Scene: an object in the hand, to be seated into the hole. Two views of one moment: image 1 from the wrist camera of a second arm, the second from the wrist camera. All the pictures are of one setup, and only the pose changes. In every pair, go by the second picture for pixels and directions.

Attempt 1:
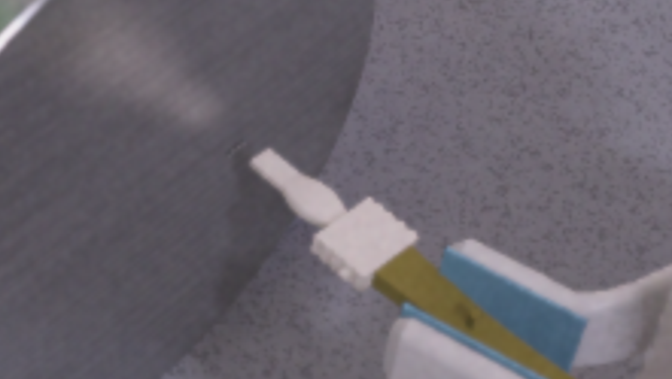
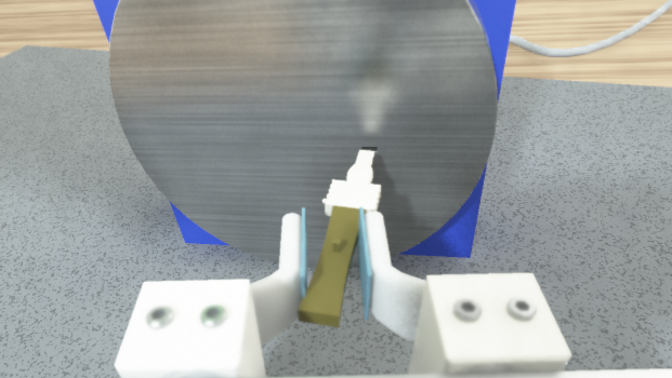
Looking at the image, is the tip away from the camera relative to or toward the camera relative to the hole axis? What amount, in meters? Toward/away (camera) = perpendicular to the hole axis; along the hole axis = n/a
0.002 m toward

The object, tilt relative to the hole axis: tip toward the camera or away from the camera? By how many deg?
1° toward

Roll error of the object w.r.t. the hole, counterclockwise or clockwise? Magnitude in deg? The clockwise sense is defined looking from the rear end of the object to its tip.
4° clockwise

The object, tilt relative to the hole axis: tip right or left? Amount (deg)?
3° right

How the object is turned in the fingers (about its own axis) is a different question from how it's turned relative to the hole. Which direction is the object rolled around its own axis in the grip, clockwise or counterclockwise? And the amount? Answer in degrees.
0°
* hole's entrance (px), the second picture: (369, 149)
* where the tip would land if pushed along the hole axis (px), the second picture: (368, 142)
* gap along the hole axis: 0.005 m

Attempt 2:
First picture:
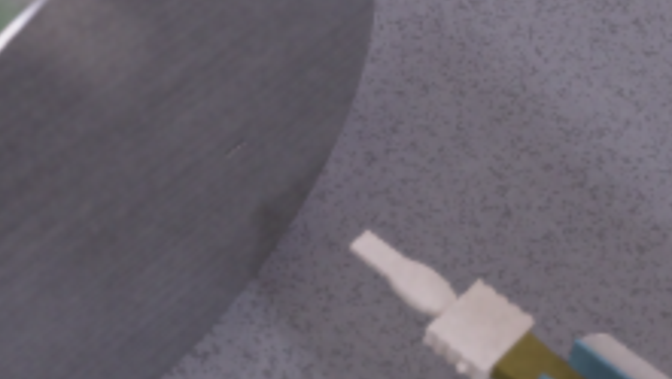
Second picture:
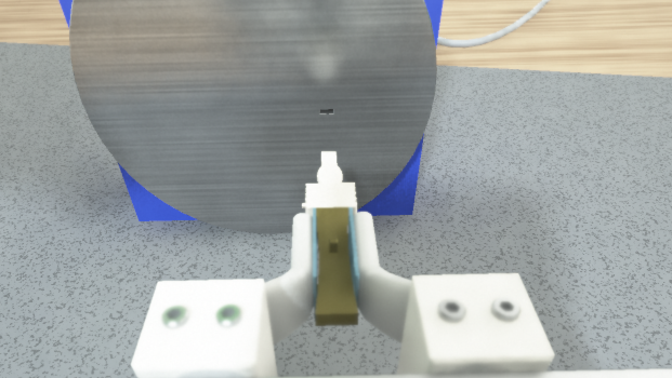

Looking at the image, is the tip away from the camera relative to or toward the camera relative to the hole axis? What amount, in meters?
0.000 m

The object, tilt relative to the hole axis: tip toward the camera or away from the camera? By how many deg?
0°

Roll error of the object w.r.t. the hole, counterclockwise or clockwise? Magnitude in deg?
0°

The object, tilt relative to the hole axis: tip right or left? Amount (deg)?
0°

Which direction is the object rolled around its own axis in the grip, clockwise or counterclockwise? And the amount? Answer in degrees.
0°
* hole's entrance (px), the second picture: (326, 111)
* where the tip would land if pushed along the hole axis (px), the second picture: (326, 111)
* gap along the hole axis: 0.025 m
